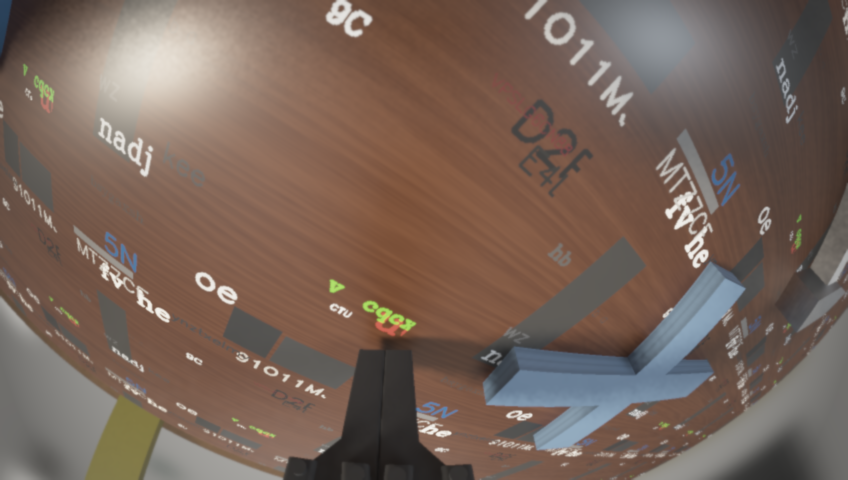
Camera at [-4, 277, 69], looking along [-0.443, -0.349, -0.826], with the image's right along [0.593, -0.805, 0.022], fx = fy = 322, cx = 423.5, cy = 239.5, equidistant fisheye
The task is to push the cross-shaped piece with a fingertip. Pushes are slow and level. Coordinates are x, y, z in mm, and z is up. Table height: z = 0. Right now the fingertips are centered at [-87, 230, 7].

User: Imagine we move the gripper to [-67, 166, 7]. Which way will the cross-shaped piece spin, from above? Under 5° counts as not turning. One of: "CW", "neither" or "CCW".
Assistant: neither
